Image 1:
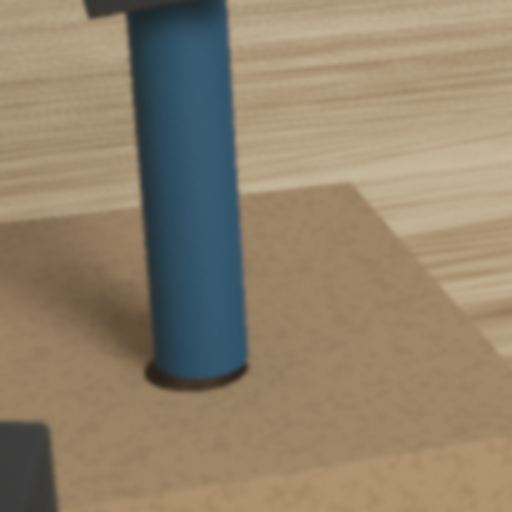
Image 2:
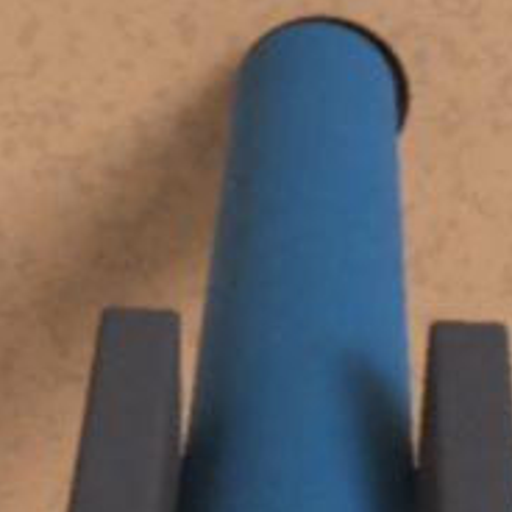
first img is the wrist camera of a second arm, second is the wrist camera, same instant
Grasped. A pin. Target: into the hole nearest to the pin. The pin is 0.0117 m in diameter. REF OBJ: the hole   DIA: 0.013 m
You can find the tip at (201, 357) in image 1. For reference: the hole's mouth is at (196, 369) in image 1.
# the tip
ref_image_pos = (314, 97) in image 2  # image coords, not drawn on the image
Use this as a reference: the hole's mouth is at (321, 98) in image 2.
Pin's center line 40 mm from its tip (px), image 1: (179, 43)
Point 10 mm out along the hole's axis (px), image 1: (190, 295)
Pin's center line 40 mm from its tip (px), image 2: (301, 400)
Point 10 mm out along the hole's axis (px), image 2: (319, 157)
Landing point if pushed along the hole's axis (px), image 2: (314, 90)
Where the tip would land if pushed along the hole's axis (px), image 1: (202, 367)
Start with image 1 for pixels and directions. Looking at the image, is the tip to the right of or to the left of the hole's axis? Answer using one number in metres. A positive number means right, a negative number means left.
0.001
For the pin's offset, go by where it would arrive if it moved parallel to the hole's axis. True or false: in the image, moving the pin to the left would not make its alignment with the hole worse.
True
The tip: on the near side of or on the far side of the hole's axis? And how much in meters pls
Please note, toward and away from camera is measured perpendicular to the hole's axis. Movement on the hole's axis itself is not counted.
0.000 m
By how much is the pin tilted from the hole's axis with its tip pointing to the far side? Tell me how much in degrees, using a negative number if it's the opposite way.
0.0
